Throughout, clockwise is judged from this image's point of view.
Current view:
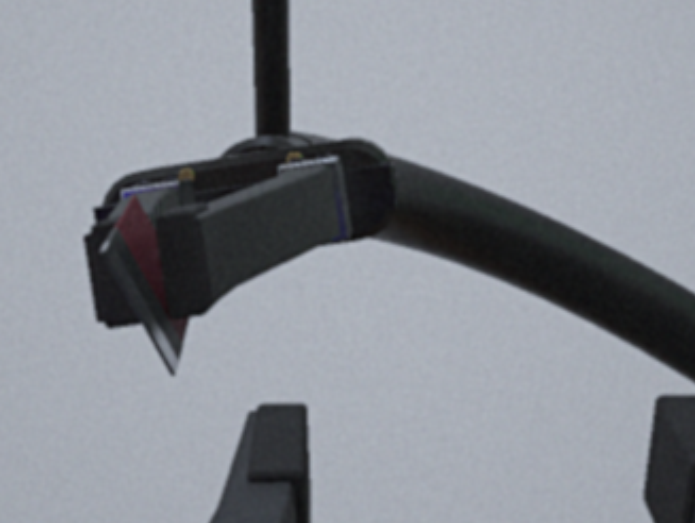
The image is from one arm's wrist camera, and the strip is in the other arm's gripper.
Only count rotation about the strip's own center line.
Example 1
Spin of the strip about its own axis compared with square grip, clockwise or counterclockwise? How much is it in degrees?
15° counterclockwise
